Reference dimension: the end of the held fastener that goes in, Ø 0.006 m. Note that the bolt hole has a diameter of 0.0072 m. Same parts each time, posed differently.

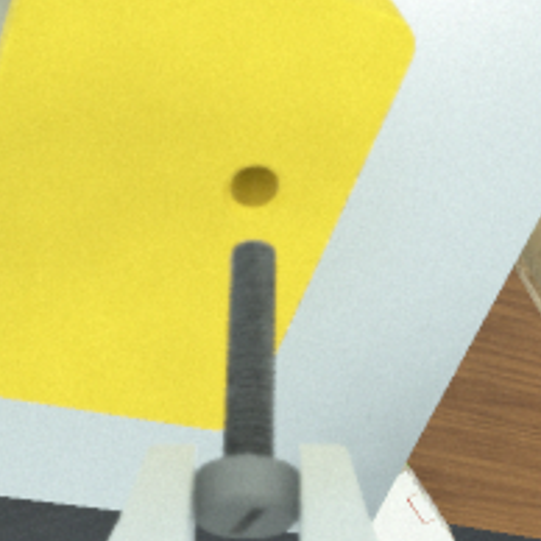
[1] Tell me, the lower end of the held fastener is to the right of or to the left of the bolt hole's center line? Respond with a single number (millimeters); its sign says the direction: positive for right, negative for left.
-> -2.1
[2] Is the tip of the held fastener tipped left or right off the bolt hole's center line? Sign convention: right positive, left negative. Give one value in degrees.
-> +12
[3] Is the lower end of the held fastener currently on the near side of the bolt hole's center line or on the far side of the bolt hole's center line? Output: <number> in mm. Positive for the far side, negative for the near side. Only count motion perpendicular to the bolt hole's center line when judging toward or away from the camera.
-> -2.3
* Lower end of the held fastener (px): [253, 251]
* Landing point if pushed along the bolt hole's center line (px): [238, 182]

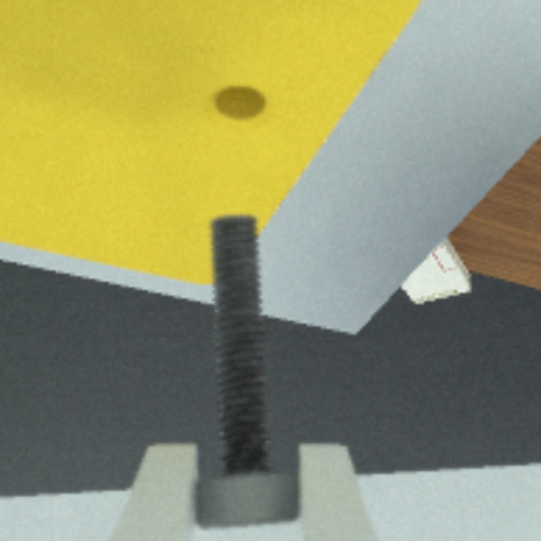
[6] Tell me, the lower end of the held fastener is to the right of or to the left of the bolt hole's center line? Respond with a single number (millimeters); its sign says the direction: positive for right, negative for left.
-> -0.2
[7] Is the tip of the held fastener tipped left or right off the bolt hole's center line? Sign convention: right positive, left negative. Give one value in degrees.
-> -5
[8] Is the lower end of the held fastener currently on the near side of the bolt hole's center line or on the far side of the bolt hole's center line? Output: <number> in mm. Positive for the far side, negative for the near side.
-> -4.7
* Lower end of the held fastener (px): [233, 220]
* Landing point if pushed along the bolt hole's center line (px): [239, 86]

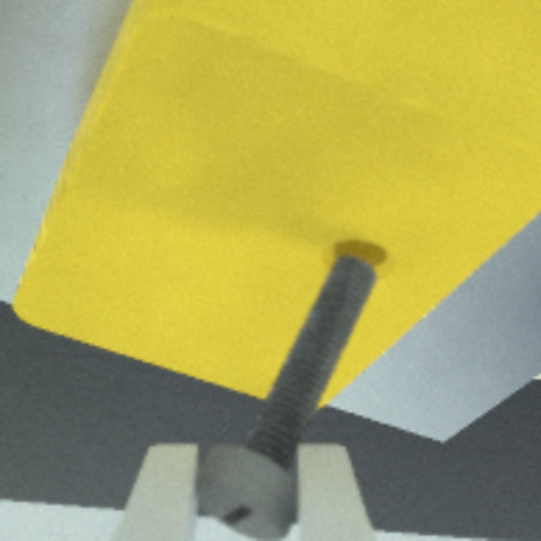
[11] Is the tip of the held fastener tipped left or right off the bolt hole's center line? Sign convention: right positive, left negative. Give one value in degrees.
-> +17
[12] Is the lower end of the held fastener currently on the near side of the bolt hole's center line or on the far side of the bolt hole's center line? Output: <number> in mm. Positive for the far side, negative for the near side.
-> -3.4
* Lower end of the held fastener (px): [356, 269]
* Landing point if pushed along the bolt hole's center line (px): [358, 247]

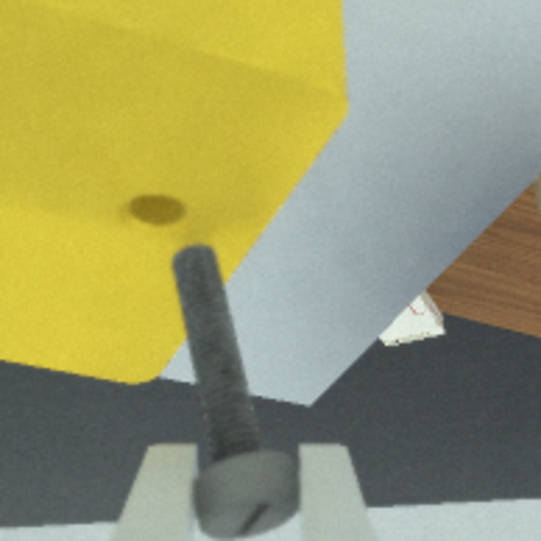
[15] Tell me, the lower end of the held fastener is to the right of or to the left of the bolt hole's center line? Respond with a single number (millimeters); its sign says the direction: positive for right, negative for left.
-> +5.1
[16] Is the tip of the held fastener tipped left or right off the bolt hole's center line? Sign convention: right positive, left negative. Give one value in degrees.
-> -14
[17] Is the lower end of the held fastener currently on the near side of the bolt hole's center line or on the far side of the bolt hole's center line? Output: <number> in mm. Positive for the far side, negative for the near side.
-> +3.1
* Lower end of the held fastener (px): [193, 256]
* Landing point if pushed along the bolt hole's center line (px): [195, 234]

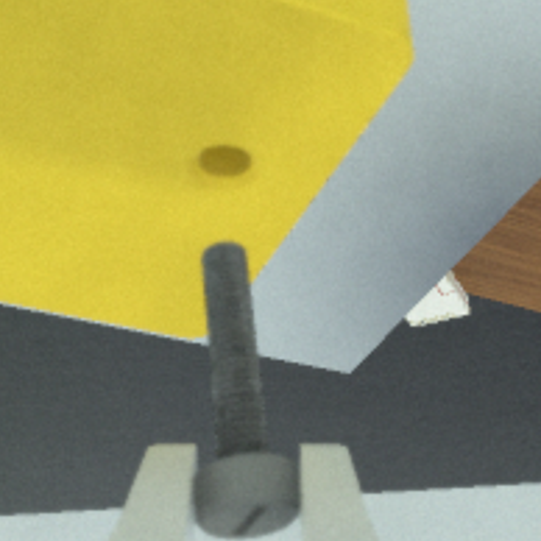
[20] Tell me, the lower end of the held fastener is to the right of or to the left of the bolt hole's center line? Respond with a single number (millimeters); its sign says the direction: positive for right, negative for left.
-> +0.5
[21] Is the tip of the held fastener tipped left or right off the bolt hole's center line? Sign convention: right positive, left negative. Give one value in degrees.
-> -7
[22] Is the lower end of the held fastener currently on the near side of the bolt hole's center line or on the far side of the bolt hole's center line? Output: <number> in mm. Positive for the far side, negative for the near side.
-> +3.9
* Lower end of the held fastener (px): [223, 253]
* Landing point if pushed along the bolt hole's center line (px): [227, 186]

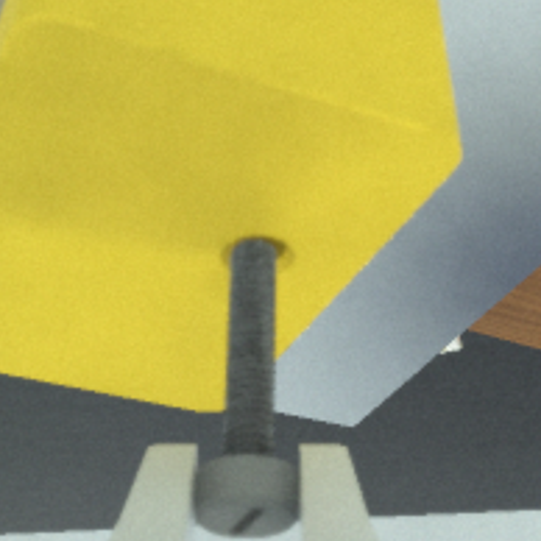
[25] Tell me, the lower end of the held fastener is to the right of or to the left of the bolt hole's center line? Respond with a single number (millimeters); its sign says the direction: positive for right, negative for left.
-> -0.6
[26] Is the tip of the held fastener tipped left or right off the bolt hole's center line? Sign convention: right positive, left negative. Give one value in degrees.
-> 0
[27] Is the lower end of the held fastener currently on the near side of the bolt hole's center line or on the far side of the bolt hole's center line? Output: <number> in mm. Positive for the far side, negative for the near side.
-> -1.5
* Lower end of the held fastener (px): [253, 251]
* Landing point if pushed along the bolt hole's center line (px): [253, 250]

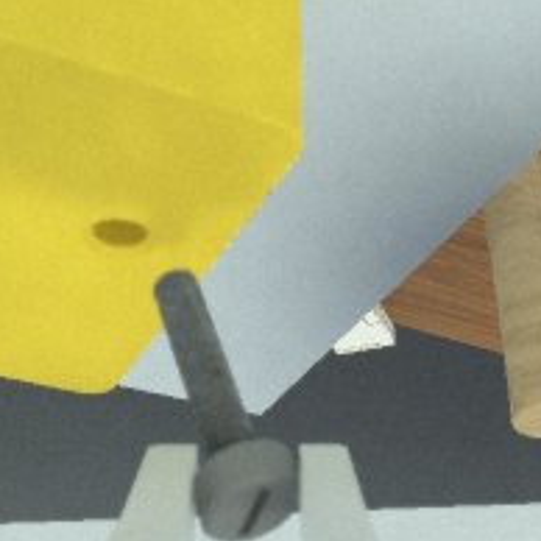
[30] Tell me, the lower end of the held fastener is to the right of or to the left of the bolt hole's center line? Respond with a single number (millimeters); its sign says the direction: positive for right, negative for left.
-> +7.8
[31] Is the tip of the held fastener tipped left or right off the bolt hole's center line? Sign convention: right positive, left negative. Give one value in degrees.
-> -18
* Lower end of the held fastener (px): [174, 283]
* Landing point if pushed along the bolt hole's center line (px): [177, 241]
